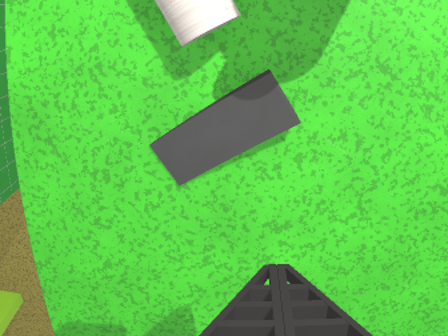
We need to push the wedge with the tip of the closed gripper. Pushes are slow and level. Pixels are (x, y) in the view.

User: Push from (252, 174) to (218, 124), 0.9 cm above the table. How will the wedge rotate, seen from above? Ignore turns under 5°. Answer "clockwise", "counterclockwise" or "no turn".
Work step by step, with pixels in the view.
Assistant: In the view, it goes mostly up.
The center of mass is at (236, 121).
The push's line passes left of the center of mass.
Pushing up, left of the center of mass, turns it clockwise.
Answer: clockwise
